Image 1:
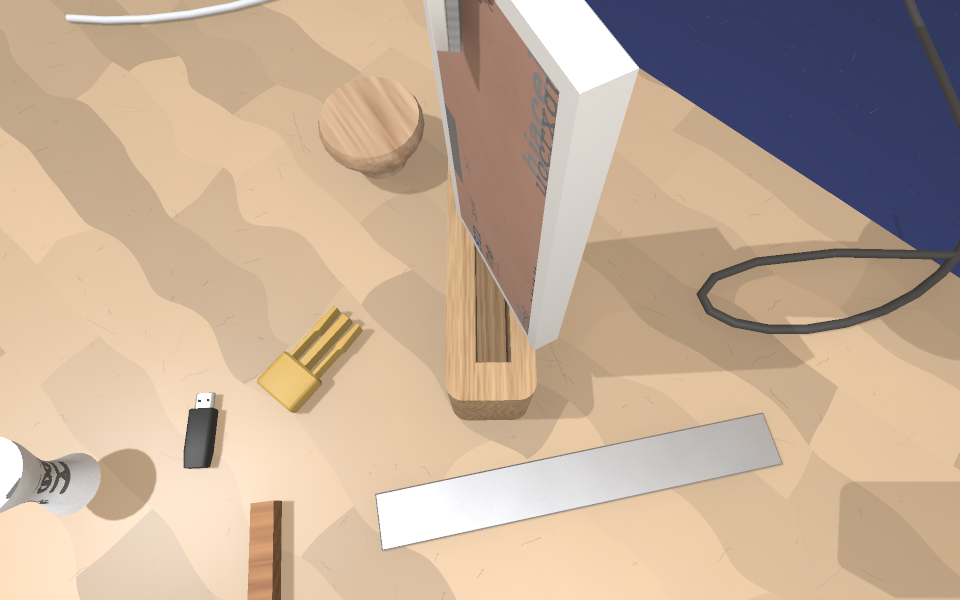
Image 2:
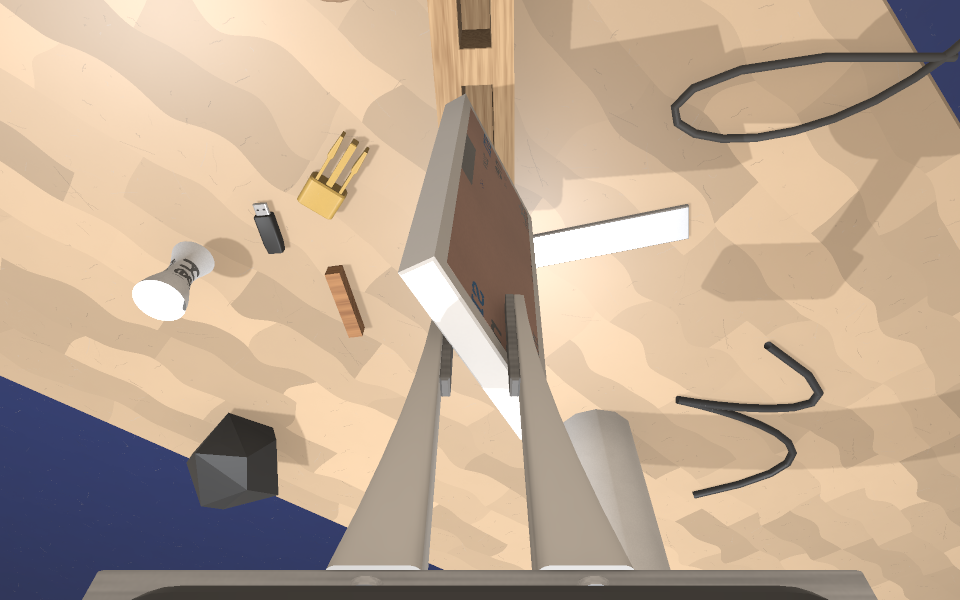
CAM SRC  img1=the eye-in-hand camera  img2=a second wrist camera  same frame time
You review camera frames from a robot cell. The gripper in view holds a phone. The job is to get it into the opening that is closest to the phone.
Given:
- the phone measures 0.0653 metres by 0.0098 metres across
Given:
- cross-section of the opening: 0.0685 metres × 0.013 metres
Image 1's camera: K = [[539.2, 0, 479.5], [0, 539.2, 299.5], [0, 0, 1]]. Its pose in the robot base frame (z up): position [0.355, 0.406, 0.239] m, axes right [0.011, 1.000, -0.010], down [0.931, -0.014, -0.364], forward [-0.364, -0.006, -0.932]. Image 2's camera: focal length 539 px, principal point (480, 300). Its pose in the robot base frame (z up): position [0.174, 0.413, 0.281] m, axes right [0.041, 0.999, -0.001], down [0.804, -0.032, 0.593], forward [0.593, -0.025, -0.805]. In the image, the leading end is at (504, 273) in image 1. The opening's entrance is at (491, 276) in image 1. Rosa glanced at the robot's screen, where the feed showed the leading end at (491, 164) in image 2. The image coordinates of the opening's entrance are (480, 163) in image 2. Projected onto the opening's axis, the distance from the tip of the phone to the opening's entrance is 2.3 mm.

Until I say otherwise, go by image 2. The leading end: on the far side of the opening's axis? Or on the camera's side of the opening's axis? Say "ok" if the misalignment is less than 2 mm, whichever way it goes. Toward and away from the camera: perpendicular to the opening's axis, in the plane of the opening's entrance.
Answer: ok
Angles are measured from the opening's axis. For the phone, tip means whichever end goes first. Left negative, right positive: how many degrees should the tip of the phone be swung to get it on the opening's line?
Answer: -1.8°
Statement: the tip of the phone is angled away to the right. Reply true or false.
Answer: true
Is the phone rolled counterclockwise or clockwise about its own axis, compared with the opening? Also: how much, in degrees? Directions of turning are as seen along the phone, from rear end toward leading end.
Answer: counterclockwise, 25.8 degrees
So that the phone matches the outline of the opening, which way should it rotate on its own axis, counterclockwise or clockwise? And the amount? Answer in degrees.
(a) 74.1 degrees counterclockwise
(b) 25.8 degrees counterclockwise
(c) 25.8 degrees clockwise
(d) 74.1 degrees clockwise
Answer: c
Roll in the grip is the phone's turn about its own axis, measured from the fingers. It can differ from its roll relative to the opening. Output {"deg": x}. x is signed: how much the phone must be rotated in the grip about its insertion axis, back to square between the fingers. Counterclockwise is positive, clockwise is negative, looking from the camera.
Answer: {"deg": -28.1}
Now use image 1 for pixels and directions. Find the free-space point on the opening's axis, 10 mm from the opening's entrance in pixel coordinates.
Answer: (492, 265)
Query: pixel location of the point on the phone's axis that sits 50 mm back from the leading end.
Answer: (504, 204)
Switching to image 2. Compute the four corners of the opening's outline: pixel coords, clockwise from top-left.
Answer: (461, 86), (492, 84), (496, 229), (470, 230)
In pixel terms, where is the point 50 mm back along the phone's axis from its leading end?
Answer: (488, 215)
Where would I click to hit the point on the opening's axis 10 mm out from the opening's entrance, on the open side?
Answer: (480, 172)
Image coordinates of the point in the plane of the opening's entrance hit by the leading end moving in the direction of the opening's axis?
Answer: (491, 162)
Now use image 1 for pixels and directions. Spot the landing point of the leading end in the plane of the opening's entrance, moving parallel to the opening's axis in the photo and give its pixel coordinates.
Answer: (504, 275)
